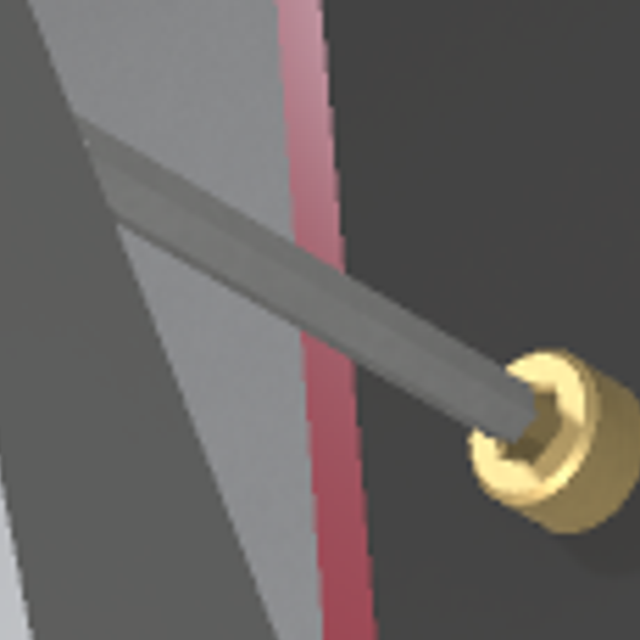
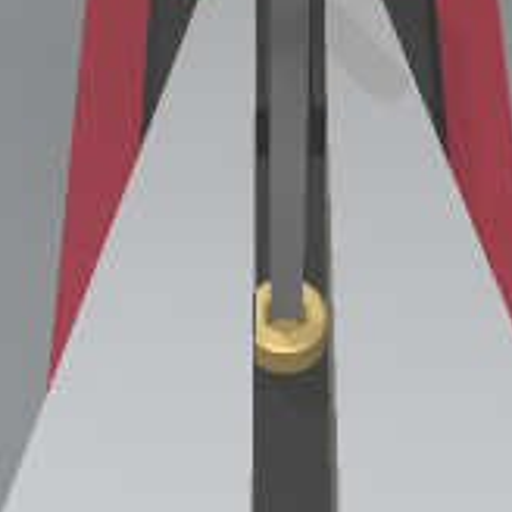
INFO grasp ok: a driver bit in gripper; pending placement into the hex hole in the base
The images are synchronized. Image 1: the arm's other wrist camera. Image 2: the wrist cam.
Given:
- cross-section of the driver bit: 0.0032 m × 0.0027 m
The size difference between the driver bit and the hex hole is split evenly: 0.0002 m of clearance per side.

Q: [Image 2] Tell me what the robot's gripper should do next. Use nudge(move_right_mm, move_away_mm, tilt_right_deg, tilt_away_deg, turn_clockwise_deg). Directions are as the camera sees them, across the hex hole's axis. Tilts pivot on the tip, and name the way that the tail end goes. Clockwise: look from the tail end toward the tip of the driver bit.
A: nudge(0.0, 0.0, 0, 0, 0)
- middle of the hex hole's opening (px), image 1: [527, 422]
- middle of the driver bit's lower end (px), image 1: [513, 413]
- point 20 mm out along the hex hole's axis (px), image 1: [222, 243]
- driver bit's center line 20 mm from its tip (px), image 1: [207, 234]
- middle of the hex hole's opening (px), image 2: [285, 312]
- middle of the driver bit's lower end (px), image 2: [286, 306]
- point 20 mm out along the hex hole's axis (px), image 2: [287, 180]
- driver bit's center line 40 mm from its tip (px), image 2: [289, 12]
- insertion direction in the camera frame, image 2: [0.00, 0.72, 0.69]
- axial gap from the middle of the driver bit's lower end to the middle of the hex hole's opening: 1 mm
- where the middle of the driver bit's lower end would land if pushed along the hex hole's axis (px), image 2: [286, 312]
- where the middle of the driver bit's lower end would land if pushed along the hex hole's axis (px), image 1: [528, 422]
